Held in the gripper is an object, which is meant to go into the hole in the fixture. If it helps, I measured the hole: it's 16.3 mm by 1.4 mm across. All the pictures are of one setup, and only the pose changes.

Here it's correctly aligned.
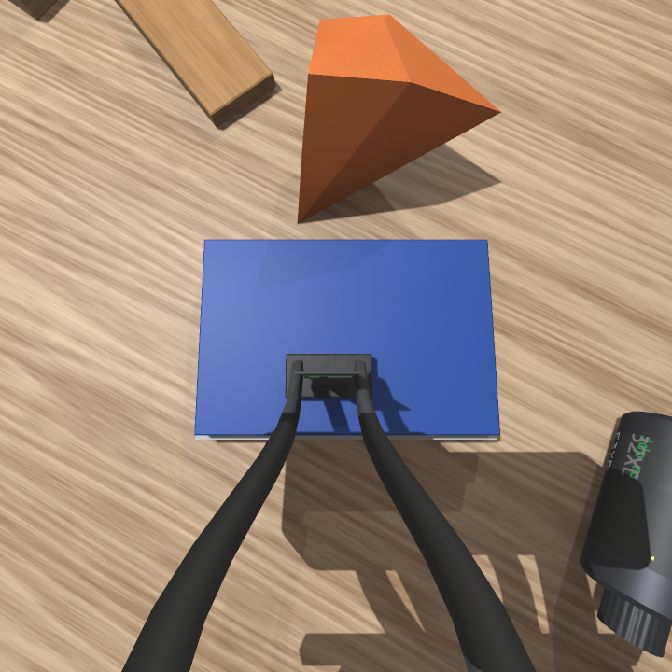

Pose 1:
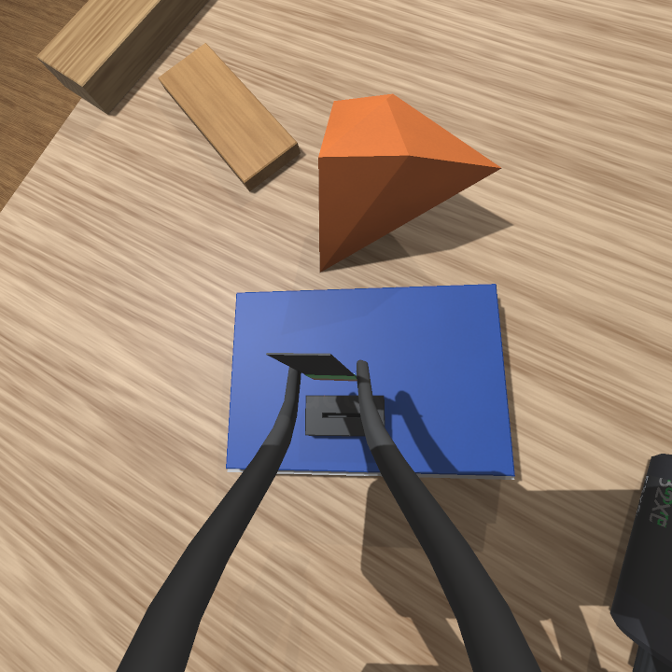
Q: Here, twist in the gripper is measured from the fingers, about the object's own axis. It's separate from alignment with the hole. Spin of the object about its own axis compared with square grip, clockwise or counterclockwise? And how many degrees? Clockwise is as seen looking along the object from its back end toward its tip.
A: clockwise, 4°

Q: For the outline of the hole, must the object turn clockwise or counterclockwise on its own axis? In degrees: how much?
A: counterclockwise, 3°

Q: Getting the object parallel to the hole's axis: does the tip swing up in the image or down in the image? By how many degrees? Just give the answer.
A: up, 4°

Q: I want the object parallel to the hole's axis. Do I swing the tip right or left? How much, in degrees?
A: left, 8°

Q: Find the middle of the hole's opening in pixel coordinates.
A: [344, 415]

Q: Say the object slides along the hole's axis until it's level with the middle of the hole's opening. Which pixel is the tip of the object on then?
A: [340, 382]

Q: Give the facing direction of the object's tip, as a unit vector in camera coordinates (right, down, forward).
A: [0.25, 0.28, 0.93]

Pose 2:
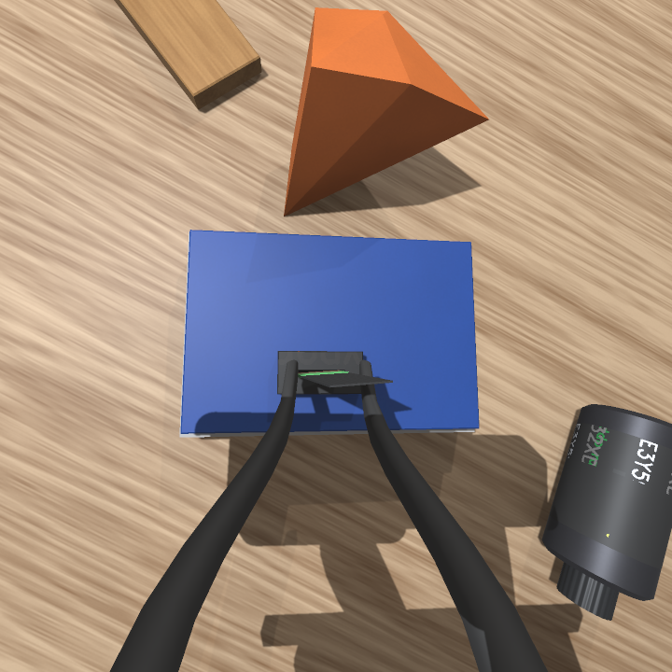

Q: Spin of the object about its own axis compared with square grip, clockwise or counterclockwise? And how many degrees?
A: counterclockwise, 2°

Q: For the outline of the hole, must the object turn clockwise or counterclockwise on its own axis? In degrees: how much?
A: clockwise, 3°

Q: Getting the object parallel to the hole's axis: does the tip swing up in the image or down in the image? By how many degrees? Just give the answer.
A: down, 3°

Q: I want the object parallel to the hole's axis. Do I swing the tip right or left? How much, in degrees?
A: right, 11°

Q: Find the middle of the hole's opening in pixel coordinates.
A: [320, 372]

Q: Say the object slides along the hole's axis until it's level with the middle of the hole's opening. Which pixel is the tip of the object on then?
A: [315, 372]

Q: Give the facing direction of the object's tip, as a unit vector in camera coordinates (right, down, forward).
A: [-0.30, 0.05, 0.95]

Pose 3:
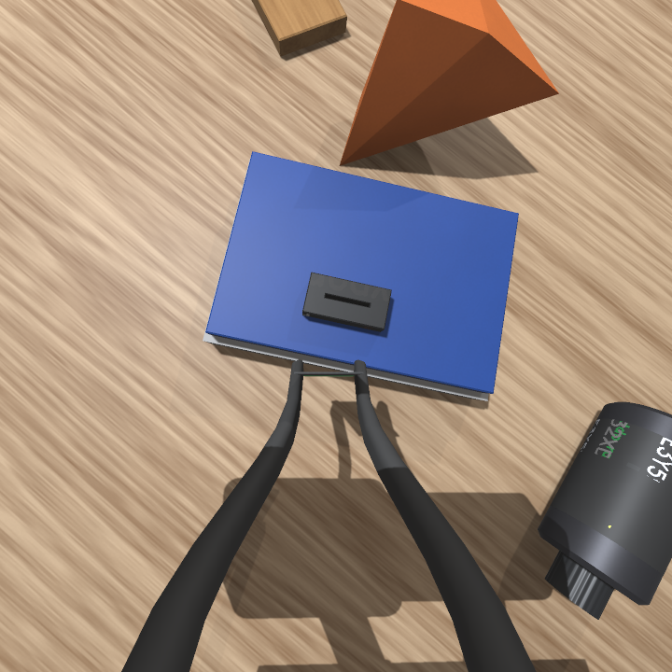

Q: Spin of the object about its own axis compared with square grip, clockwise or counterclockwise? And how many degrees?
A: 0°

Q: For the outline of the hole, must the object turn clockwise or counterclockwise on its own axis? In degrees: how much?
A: clockwise, 12°

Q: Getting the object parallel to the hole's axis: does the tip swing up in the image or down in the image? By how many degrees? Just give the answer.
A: up, 1°

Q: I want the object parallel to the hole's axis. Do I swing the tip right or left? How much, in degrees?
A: left, 4°

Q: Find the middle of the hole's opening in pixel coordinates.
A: [347, 300]

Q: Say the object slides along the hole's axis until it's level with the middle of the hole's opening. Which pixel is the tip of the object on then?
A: [328, 375]

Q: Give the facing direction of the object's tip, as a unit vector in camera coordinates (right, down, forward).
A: [0.00, 0.14, 0.99]
